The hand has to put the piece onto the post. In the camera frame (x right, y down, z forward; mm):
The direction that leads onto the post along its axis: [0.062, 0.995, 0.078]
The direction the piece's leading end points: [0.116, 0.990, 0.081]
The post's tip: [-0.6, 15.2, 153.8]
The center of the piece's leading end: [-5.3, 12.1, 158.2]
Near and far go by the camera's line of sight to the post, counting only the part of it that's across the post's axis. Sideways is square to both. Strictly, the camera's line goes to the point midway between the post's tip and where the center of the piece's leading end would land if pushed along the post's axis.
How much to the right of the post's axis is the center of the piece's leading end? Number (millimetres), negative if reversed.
-4.4
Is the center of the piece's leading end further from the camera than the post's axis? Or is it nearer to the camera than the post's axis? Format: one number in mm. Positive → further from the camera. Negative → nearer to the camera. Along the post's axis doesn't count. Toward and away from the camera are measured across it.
4.7
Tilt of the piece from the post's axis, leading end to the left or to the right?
right
